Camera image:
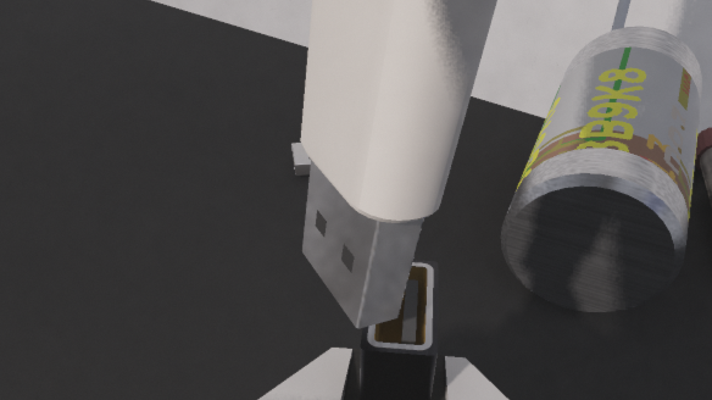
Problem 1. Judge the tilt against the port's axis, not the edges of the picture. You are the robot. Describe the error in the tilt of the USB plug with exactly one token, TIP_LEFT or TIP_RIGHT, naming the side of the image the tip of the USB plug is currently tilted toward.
TIP_LEFT
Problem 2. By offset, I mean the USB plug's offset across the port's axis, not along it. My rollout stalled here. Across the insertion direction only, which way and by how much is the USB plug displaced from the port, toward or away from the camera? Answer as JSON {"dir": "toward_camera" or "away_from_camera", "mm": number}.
{"dir": "toward_camera", "mm": 2.2}
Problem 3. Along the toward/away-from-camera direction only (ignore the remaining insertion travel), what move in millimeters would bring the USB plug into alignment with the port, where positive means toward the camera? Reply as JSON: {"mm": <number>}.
{"mm": -2.2}
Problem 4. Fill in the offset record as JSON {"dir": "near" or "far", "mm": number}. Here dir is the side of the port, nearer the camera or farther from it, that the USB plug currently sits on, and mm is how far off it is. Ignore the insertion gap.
{"dir": "near", "mm": 2.2}
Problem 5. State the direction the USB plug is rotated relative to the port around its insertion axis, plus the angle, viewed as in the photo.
counterclockwise, 34°
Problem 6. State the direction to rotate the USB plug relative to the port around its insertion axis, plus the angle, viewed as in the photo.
clockwise, 34°
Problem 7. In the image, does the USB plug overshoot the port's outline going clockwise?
No.
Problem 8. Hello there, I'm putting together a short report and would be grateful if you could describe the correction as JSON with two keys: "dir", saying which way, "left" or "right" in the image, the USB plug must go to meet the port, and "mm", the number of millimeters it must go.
{"dir": "right", "mm": 5.5}
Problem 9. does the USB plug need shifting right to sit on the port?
yes
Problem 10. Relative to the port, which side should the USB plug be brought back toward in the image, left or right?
Right
